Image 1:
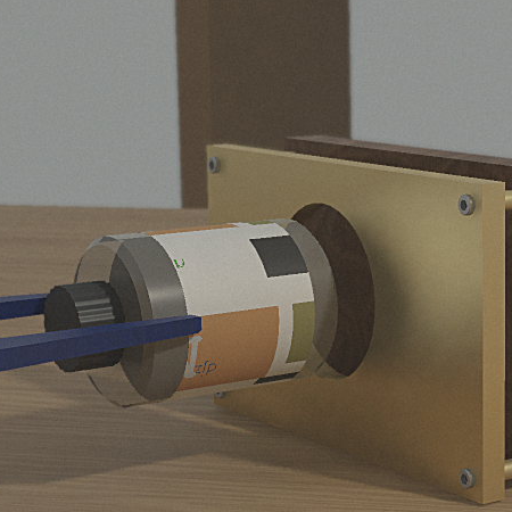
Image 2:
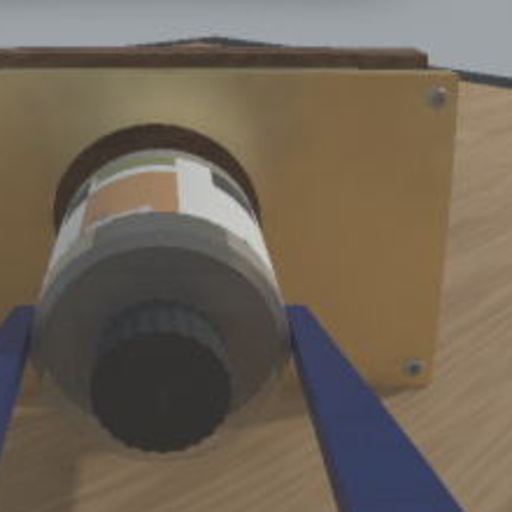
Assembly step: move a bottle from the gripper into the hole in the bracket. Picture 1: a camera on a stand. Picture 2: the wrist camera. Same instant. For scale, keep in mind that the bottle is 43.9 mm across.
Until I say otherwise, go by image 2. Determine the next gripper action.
It's lined up and straight, so slide it straight in.
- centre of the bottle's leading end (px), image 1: (297, 297)
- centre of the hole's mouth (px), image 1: (323, 292)
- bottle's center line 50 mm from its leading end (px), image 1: (131, 319)
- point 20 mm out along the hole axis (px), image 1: (261, 300)
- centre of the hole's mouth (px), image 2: (155, 227)
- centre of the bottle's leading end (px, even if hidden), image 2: (159, 242)
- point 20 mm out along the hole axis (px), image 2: (155, 257)
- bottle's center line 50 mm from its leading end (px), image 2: (160, 340)
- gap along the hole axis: 9.3 mm
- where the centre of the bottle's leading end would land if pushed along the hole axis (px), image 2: (159, 229)
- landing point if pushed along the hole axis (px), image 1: (325, 294)
